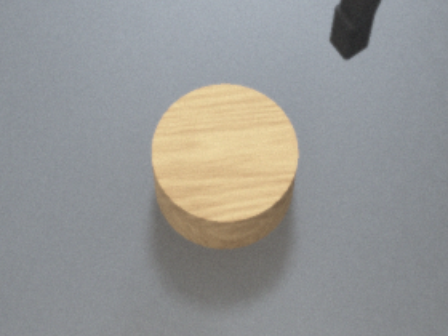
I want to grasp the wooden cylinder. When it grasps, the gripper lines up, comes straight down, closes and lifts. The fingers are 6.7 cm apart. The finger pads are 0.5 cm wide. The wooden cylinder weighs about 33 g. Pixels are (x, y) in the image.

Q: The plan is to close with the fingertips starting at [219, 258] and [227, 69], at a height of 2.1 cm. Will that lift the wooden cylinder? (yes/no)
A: yes
